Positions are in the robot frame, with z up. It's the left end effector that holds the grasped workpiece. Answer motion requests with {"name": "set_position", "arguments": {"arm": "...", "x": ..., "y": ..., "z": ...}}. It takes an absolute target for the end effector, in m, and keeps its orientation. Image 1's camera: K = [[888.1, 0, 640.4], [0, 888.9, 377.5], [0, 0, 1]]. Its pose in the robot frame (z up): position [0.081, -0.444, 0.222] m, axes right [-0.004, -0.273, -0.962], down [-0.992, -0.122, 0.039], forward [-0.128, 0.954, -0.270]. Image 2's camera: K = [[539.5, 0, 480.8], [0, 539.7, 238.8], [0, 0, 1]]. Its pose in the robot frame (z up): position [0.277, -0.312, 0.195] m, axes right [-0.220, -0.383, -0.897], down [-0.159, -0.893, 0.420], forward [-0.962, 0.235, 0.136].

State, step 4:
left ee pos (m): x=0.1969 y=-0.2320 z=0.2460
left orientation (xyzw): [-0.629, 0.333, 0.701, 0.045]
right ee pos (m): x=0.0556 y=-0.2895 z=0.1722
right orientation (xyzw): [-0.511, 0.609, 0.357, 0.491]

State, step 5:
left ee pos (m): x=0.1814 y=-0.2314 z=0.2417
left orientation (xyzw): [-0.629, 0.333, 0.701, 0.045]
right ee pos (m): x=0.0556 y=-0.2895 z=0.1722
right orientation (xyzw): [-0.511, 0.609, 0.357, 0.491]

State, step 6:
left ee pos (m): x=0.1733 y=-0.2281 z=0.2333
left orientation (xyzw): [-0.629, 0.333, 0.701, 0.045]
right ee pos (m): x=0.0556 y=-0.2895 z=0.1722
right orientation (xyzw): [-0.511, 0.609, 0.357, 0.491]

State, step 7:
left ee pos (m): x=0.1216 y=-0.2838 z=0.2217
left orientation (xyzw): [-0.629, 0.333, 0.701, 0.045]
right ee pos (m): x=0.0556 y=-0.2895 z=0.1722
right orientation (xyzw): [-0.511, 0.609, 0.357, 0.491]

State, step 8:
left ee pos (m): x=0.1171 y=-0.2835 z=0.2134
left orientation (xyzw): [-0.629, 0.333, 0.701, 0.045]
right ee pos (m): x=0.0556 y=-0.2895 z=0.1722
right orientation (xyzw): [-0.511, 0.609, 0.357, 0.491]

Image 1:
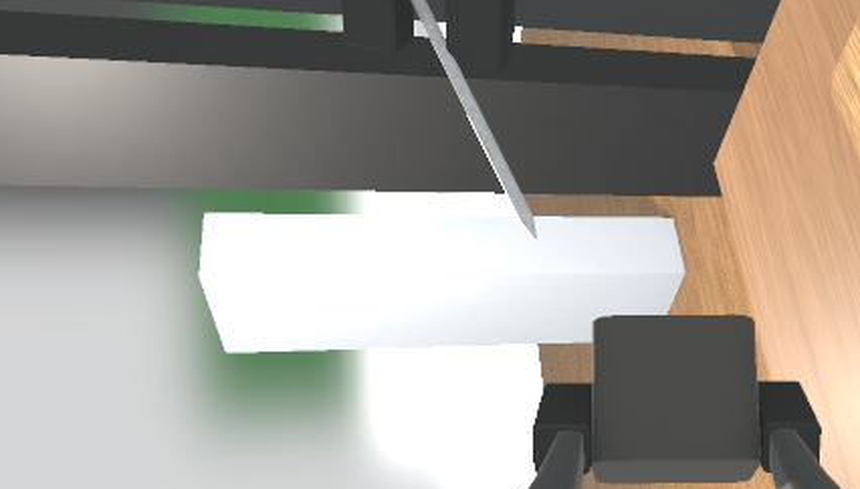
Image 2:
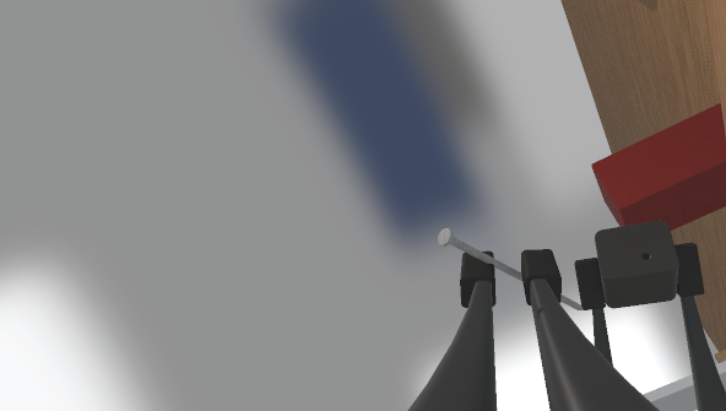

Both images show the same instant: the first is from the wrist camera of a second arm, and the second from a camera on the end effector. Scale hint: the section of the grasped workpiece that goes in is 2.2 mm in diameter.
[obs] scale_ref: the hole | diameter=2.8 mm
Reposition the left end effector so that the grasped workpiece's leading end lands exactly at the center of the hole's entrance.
{"name": "set_position", "arguments": {"arm": "left", "x": 0.1014, "y": -0.2740, "z": 0.1843}}
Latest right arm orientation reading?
[-0.511, 0.609, 0.357, 0.491]
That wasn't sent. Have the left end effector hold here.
{"name": "set_position", "arguments": {"arm": "left", "x": 0.1171, "y": -0.2835, "z": 0.2134}}
